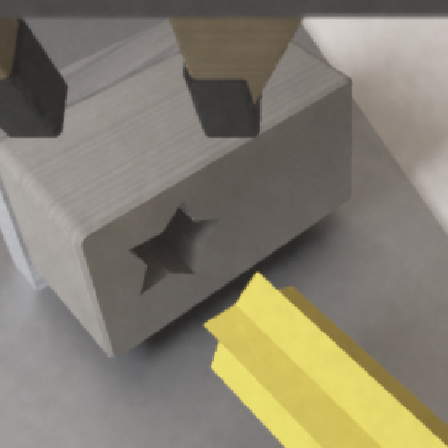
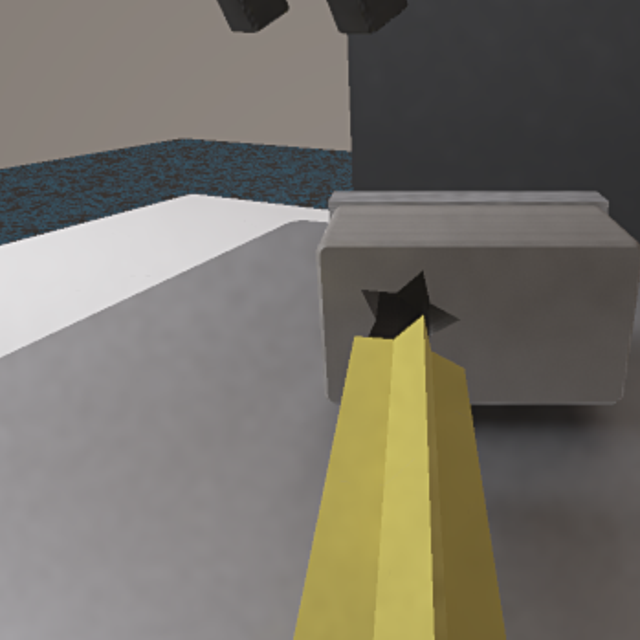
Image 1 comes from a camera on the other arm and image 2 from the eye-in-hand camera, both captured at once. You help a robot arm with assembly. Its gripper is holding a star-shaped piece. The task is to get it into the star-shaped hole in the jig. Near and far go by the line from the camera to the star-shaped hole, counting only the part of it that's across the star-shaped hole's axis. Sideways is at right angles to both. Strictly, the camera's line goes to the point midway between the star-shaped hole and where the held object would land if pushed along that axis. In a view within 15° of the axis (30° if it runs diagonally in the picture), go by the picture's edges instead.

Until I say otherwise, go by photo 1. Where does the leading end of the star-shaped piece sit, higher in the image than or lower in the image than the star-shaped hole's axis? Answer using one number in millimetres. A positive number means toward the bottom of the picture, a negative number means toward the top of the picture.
0.0
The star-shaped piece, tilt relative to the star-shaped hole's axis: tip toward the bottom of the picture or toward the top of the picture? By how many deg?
0.0°
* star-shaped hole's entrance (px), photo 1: (174, 247)
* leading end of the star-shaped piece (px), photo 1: (244, 316)
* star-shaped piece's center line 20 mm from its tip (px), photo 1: (297, 368)
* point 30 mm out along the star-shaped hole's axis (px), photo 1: (245, 316)
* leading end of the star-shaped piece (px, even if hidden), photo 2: (404, 366)
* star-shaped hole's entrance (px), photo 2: (405, 319)
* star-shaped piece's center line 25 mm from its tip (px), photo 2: (402, 420)
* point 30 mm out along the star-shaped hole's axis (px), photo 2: (404, 367)
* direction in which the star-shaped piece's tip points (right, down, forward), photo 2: [0.00, -0.39, 0.92]
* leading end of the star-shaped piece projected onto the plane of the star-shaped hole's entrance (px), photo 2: (405, 319)
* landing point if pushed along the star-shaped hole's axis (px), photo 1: (174, 247)
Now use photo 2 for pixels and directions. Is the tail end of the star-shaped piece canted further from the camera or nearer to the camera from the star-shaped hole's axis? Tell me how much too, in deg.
0.1° nearer
